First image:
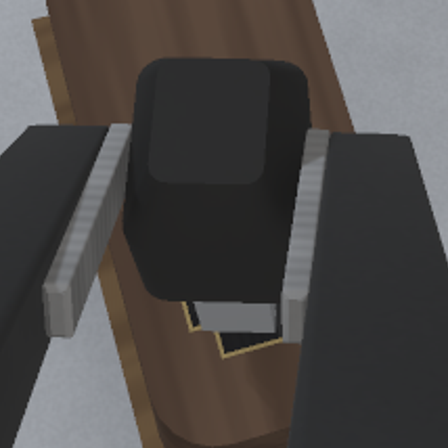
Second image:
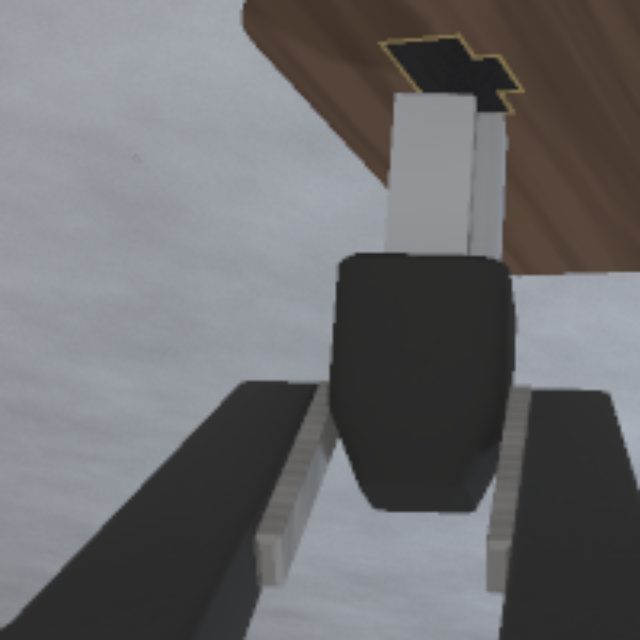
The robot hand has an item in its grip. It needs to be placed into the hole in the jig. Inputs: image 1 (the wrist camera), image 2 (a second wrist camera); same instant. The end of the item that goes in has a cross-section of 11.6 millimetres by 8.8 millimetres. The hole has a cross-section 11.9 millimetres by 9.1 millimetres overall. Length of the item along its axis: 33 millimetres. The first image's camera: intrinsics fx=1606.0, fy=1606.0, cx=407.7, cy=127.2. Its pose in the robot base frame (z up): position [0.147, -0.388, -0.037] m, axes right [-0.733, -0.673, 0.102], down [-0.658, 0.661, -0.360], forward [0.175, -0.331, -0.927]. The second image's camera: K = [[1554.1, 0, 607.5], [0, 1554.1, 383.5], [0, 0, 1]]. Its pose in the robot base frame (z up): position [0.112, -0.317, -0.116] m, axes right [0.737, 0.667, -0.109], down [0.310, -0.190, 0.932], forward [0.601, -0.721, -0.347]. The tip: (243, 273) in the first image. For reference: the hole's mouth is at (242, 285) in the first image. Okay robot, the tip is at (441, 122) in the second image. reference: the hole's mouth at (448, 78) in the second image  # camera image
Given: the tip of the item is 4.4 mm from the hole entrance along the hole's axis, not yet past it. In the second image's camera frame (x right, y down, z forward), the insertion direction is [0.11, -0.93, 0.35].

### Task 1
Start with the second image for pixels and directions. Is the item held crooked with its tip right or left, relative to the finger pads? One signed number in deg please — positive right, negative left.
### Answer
0

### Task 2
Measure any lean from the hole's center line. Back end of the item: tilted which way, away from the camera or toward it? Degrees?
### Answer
Away from the camera, 3°

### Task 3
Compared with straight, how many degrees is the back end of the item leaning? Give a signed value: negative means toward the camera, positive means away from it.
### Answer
+3°

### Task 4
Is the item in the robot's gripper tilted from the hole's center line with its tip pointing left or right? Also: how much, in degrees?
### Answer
Left, 6°

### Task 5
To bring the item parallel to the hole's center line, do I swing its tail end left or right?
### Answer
Left

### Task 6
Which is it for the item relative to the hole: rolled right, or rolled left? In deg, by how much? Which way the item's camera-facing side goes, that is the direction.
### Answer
Right, 19°
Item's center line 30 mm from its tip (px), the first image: (213, 136)
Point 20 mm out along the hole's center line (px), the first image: (244, 221)
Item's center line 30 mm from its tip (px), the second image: (421, 462)
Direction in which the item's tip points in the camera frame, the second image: [0.02, -0.96, 0.28]
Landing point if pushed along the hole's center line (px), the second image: (449, 78)
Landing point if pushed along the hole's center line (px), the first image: (242, 286)

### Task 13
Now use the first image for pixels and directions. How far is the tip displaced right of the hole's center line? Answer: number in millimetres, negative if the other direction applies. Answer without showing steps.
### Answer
0.0
